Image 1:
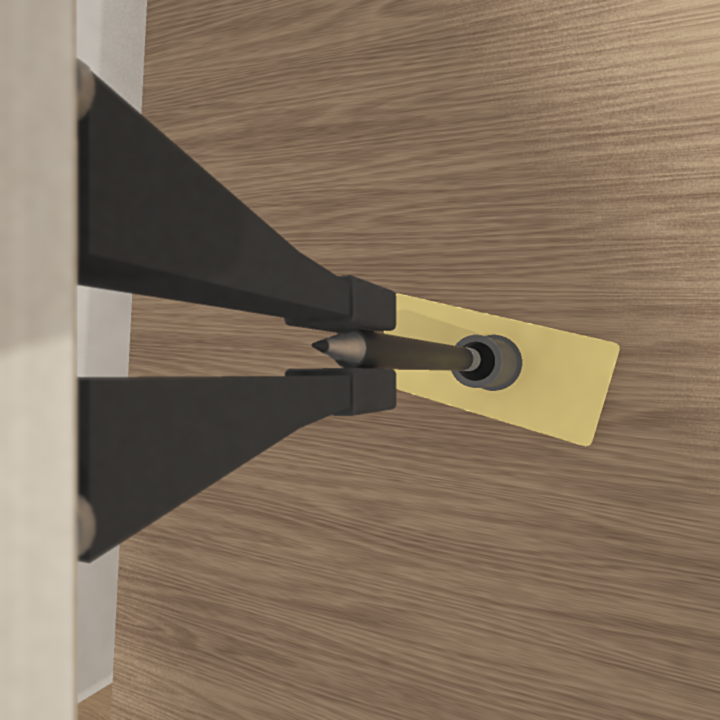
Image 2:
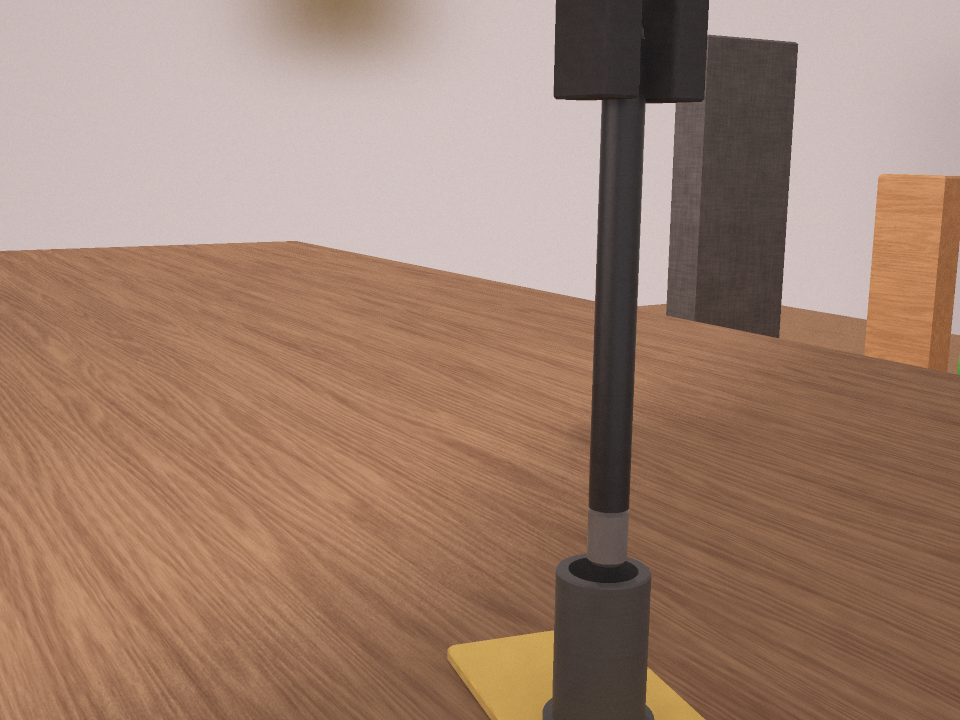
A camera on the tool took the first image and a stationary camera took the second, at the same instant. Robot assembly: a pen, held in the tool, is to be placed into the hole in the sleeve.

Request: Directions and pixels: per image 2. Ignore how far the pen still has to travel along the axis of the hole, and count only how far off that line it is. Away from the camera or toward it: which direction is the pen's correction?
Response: Away from the camera.
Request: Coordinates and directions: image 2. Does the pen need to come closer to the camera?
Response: No.
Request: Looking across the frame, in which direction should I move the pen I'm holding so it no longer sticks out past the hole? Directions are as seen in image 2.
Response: To the left.
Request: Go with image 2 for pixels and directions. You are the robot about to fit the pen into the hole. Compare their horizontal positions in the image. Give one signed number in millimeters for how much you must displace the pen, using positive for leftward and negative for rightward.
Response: +0.6 mm
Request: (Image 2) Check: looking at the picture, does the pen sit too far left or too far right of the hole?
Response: Too far right
